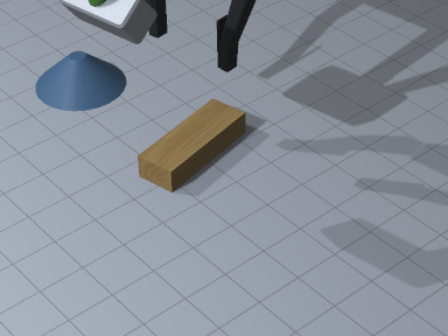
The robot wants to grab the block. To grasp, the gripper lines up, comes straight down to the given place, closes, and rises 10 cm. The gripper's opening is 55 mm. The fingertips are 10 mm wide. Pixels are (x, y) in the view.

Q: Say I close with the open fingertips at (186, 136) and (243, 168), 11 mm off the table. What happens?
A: A finger hits the block on the way in.
